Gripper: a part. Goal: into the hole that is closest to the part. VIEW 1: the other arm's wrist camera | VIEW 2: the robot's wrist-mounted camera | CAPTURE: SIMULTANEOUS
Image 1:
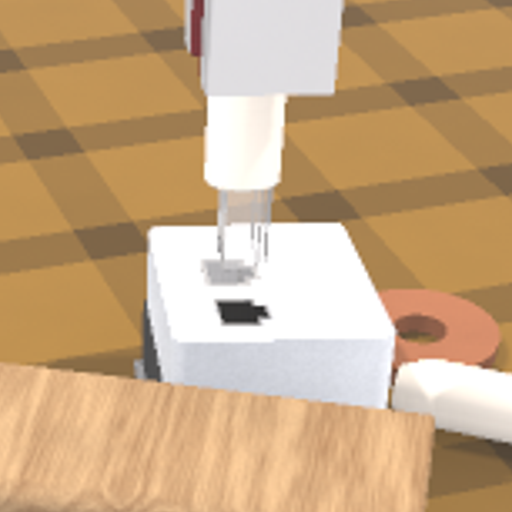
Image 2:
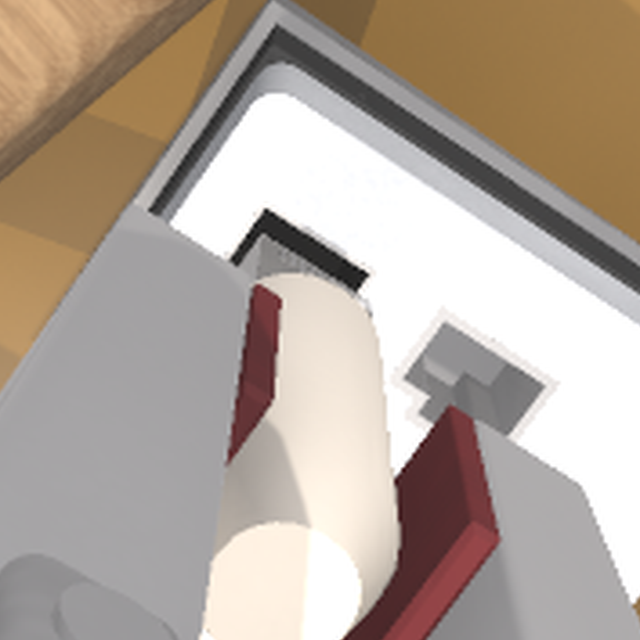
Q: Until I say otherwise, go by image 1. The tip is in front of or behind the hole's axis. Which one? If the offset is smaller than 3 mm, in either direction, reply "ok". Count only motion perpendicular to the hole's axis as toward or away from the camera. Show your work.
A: Image 1: tip at (237, 259), hole at (237, 312)
Image 2: tip at (296, 296), hole at (297, 269)
Let g be the gap along the axis, d the offset away from image 1's camera, and s the offset to the right in image 1
s ≈ -0.8 mm
In image 1 it looks 9.9 mm out along the axis: 0.92 g + 0.38 d = 9.9
In image 2 it looks 0.0 mm across the axis (right is positive): 0.77 d - 0.64 s = 0.0
Solving: g = 11.0 mm, d = -0.7 mm
So: ok
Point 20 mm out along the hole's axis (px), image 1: (243, 211)
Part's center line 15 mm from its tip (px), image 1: (241, 180)
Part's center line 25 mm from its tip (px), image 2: (290, 401)
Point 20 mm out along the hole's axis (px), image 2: (293, 340)
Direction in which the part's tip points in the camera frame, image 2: [-0.07, -0.22, 0.97]
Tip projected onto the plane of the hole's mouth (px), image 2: (298, 260)
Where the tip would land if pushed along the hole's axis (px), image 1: (233, 313)

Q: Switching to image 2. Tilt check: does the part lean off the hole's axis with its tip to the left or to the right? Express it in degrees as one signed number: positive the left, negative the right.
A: 0

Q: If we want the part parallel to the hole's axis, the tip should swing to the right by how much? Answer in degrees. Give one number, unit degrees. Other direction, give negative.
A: 0
